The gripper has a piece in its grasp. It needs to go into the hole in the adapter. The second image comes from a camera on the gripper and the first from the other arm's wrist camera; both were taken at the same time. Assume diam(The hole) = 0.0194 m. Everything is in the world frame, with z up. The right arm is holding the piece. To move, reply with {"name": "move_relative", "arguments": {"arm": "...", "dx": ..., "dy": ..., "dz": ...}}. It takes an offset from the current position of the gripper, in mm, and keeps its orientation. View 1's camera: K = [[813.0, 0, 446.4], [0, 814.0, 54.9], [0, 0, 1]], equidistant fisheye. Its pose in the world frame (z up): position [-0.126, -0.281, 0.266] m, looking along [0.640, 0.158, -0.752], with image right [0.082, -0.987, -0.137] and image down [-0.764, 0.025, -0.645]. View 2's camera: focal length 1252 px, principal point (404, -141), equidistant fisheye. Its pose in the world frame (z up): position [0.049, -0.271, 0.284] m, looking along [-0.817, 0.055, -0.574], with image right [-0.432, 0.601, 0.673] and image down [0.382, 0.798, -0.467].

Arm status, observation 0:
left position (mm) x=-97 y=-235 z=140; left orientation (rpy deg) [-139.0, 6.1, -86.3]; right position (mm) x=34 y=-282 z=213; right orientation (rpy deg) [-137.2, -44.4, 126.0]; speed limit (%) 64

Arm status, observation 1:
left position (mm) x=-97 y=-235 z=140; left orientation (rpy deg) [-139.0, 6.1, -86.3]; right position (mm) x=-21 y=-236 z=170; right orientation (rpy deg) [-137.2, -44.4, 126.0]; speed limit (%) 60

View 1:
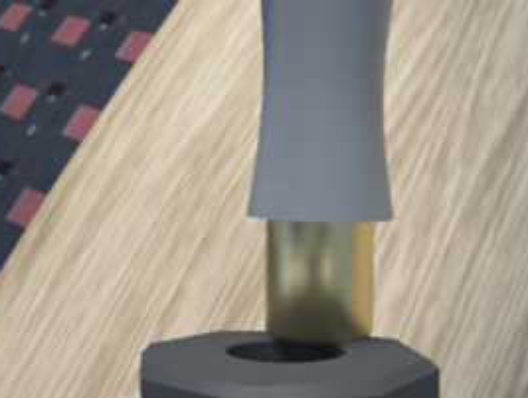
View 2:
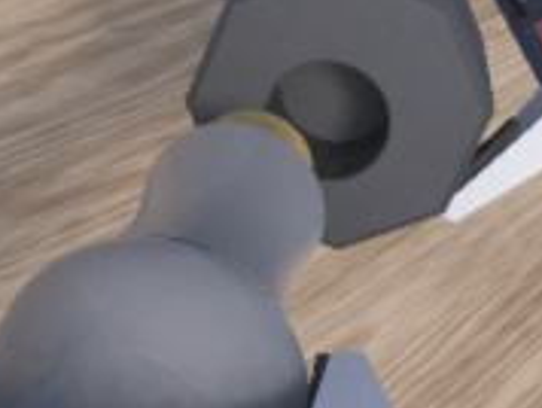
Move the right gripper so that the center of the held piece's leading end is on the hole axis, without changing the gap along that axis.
{"name": "move_relative", "arguments": {"arm": "right", "dx": -7, "dy": 1, "dz": 12}}
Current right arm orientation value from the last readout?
[-137.2, -44.4, 126.0]
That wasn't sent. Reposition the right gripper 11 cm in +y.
{"name": "move_relative", "arguments": {"arm": "right", "dx": 0, "dy": 110, "dz": 0}}
